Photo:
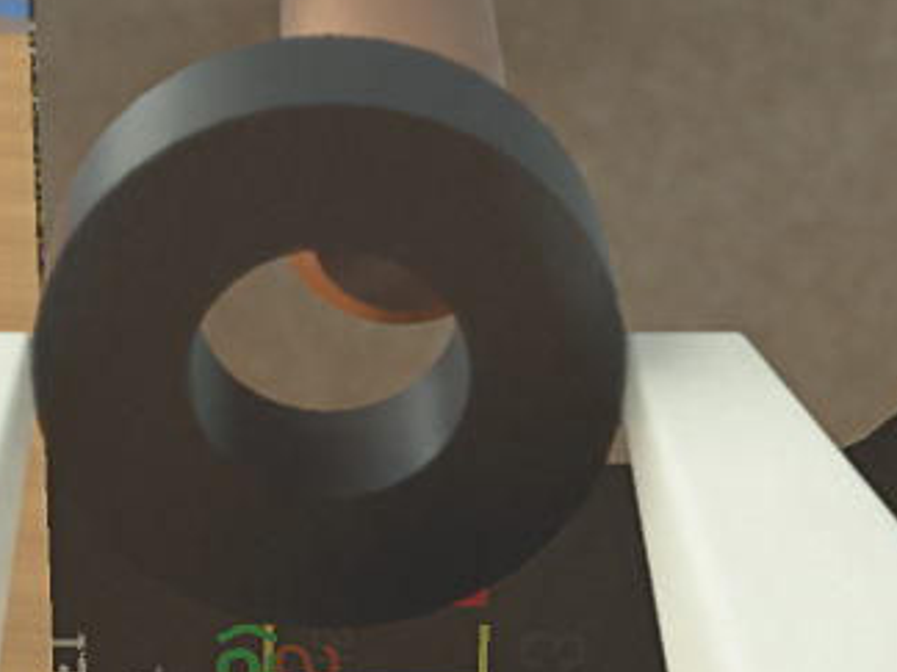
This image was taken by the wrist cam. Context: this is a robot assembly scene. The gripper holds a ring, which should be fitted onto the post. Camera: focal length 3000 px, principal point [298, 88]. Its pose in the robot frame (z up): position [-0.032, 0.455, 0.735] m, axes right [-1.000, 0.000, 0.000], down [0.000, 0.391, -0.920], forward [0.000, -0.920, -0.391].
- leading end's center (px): [327, 293]
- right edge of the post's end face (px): [494, 225]
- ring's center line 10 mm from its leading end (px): [329, 373]
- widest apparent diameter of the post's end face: 185 px
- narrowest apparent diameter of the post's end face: 165 px
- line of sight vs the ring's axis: 27°
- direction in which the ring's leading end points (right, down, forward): [0.00, -0.39, 0.92]
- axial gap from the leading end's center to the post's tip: 7.8 mm
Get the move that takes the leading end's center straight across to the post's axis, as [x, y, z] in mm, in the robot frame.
[-4.7, 0.0, 0.6]
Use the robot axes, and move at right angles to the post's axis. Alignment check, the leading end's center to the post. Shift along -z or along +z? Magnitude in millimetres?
+z, 0.6 mm
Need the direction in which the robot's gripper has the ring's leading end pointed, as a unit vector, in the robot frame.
[0.00, -1.00, 0.00]
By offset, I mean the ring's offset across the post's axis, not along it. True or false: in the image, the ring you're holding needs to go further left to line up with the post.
False
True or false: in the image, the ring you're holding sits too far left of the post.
True
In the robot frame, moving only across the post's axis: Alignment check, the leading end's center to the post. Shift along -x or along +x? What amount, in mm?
-x, 4.7 mm
